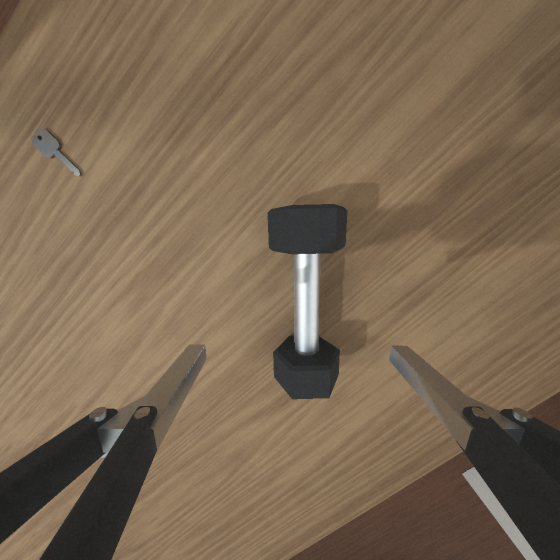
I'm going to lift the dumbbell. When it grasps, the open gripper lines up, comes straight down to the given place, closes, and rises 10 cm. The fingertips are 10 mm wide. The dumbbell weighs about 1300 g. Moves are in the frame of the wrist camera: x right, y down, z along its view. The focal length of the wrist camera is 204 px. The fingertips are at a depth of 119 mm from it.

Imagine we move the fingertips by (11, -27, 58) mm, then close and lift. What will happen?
The fingers miss it, and close on air.

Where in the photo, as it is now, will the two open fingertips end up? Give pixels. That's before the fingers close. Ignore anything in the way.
(243, 296) and (367, 297)

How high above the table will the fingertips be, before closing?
47 mm

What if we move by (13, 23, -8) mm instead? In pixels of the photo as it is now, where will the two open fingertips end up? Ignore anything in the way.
(225, 401) and (422, 401)

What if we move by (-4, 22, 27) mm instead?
(214, 369) and (364, 370)
